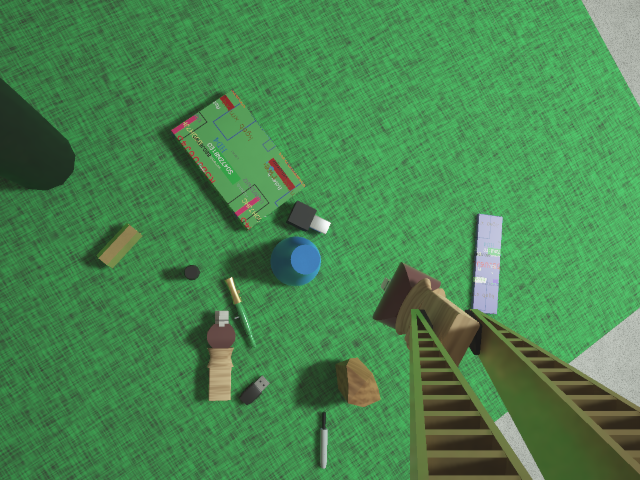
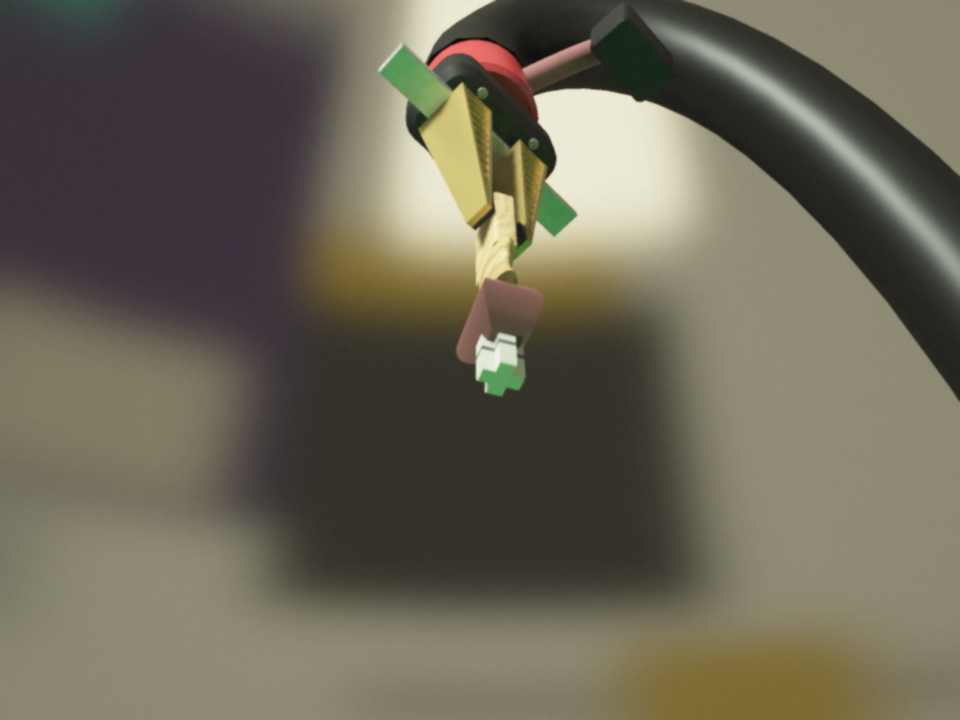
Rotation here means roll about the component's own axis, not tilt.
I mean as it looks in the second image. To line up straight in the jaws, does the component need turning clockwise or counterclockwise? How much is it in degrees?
27° clockwise
